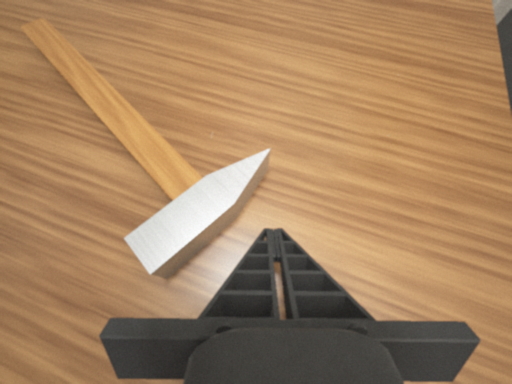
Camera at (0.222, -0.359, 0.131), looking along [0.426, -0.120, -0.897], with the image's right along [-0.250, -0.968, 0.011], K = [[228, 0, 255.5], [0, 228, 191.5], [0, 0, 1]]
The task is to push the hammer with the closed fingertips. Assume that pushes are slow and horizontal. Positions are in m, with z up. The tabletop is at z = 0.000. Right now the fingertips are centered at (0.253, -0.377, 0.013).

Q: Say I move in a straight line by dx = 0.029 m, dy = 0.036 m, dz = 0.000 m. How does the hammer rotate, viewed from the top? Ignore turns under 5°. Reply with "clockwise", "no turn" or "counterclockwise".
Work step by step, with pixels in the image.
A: The push goes from (273, 231) to (197, 199).
In the image, it goes mostly left.
The center of mass is at (183, 192).
The push's line passes through the center of mass.
Pushing left, through the center of mass, slides it with almost no turn.
Answer: no turn
